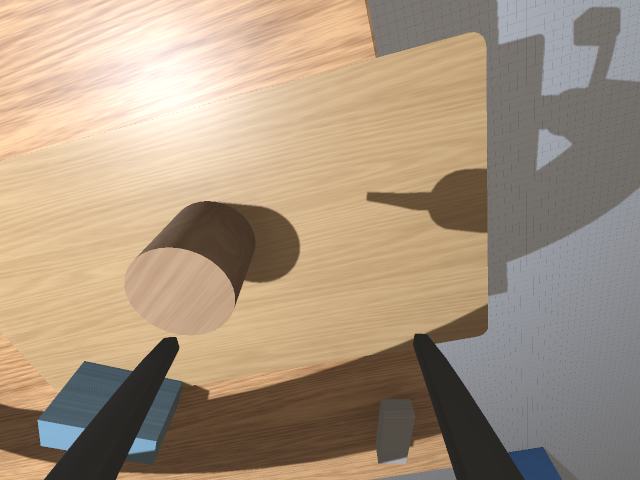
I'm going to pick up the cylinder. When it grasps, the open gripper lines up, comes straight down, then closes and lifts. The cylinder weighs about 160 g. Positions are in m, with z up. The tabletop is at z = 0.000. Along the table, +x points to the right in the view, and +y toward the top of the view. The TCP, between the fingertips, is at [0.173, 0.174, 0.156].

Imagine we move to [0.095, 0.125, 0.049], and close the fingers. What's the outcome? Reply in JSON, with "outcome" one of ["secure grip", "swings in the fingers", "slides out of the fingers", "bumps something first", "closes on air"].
{"outcome": "secure grip"}
